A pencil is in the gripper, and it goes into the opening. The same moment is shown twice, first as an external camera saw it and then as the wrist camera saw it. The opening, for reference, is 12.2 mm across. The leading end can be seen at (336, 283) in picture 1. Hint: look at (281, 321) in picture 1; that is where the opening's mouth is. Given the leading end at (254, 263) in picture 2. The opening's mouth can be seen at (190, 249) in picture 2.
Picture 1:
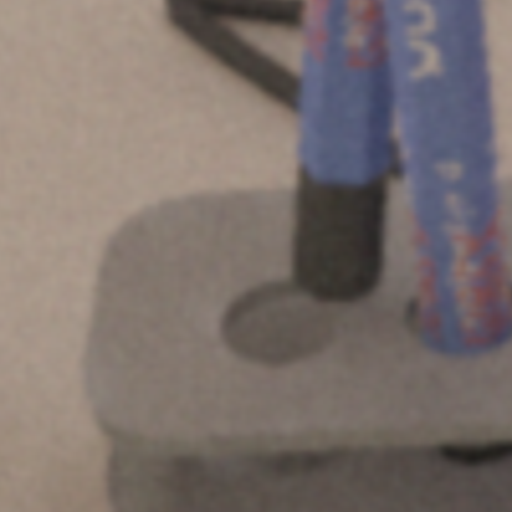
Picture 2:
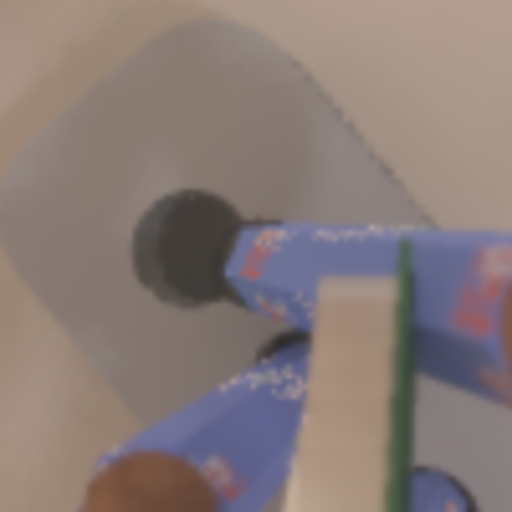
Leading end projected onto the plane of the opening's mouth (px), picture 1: (337, 290)

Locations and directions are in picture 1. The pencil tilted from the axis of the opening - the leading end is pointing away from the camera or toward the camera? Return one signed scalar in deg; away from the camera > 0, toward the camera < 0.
-8

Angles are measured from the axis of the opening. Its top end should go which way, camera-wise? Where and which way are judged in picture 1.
Toward the camera.

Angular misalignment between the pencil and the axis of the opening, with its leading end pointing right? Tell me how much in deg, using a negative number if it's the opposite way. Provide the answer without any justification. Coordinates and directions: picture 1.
-10

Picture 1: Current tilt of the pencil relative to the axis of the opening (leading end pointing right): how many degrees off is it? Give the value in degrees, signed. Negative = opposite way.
-10

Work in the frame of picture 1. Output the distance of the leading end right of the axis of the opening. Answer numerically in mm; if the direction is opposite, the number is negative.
5.9

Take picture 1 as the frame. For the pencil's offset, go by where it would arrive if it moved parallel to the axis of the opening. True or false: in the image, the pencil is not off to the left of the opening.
True
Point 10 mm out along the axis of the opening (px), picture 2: (176, 250)
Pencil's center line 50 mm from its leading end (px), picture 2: (327, 278)
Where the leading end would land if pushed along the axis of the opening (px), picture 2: (255, 263)

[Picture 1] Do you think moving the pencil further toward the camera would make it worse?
No

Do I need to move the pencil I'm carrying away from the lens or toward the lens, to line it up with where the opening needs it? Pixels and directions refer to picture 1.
I need to move it toward the lens.
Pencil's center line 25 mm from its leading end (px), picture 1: (350, 64)
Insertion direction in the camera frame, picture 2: [0.00, 0.06, 1.00]

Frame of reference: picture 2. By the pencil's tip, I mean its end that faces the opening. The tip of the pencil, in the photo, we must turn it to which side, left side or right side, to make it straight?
right

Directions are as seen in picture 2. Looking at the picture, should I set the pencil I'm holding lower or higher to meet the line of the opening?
higher
